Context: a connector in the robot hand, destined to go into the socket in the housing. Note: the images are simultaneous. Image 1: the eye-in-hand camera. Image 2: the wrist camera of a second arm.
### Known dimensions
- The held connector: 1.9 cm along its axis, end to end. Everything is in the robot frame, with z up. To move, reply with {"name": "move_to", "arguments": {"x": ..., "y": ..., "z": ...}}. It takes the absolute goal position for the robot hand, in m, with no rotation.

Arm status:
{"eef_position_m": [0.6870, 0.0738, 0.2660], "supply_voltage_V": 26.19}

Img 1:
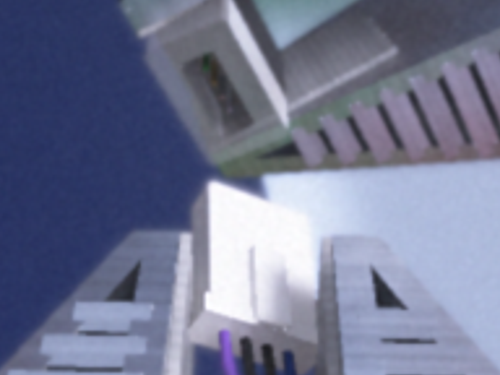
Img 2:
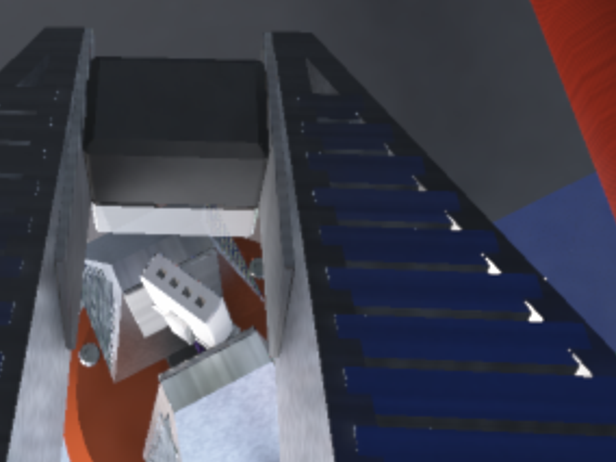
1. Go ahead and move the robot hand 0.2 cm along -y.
{"name": "move_to", "arguments": {"x": 0.6870, "y": 0.0718, "z": 0.2660}}
